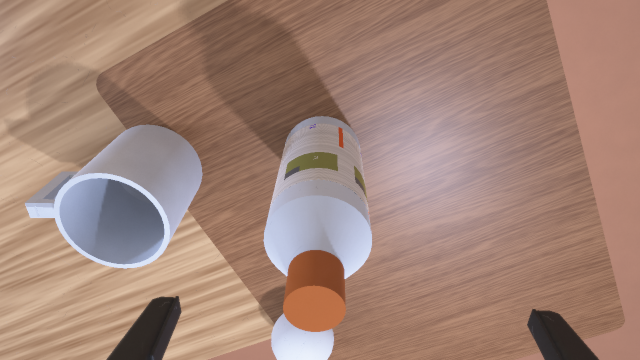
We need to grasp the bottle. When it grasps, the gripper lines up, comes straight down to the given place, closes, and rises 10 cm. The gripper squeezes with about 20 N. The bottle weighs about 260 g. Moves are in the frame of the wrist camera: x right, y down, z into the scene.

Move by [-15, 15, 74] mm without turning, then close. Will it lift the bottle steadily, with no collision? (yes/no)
yes
